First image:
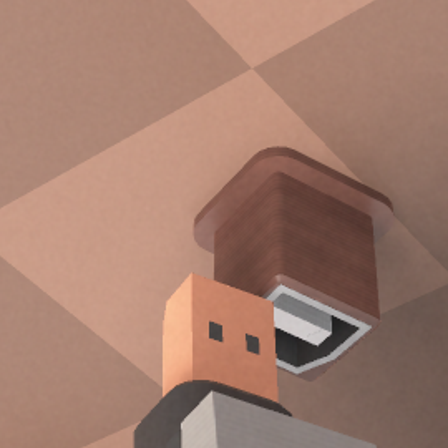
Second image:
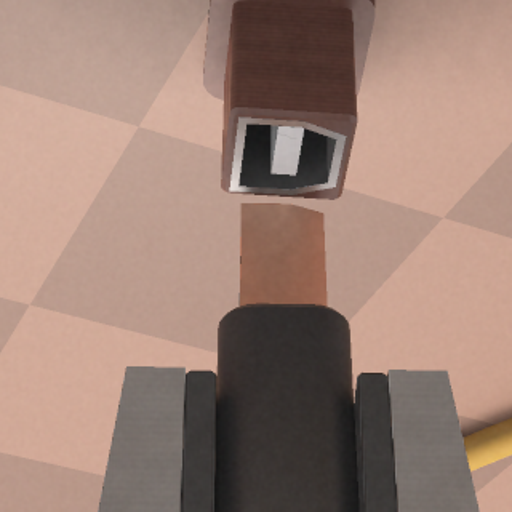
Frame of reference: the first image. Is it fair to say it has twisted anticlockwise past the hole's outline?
Yes
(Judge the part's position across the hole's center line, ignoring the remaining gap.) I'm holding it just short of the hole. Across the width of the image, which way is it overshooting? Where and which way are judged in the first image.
To the left.
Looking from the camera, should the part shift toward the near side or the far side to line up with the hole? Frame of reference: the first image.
Far side
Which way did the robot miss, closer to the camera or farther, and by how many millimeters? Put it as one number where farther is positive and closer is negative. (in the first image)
-4.7 mm
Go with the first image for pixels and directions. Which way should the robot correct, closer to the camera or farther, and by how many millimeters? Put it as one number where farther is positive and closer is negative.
+4.7 mm
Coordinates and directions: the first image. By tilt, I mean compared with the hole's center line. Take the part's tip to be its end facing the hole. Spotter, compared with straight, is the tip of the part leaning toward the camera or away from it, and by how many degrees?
Toward the camera, 2°
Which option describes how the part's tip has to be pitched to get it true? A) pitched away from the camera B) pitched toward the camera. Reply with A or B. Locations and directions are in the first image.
A
